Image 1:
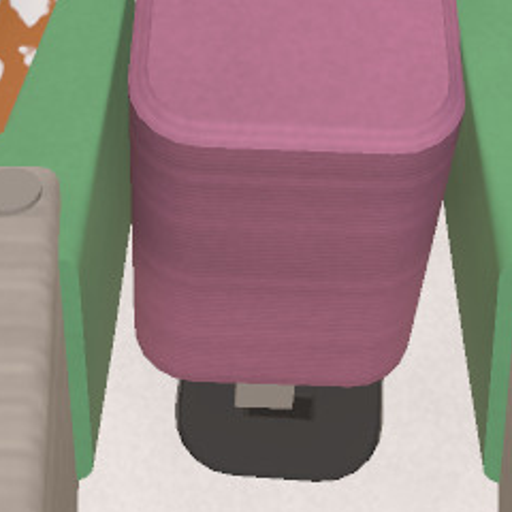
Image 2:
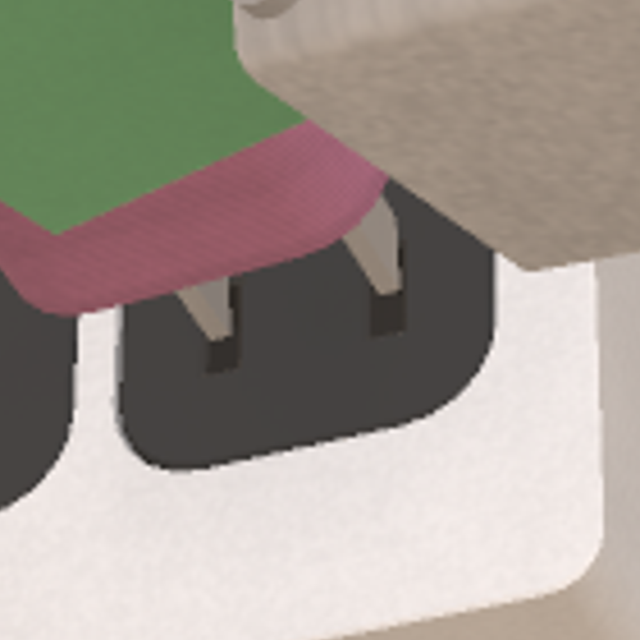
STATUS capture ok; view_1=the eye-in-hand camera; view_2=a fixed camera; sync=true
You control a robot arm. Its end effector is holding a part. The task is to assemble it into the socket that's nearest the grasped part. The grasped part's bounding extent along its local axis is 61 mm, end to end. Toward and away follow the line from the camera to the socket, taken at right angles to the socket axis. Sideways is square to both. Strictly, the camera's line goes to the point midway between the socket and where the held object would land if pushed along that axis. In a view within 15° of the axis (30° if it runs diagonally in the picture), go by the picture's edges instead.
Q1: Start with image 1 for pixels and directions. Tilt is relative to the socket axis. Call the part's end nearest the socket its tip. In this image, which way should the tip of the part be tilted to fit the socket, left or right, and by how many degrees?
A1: Right, 2 degrees
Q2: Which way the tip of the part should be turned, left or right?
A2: It should be turned to the right.
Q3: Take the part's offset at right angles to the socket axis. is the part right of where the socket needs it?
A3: no
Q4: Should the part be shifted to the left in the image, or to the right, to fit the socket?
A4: It should be shifted to the right.
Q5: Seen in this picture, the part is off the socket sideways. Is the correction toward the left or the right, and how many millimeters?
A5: Toward the right, 2 mm
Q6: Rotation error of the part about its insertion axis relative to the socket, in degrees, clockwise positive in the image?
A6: -3
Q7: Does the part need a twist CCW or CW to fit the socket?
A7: It needs a 3° twist CW.
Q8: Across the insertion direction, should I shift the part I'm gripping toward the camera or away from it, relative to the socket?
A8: I should shift it away from the camera.
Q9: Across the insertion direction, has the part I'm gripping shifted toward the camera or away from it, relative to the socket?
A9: It has shifted toward the camera.
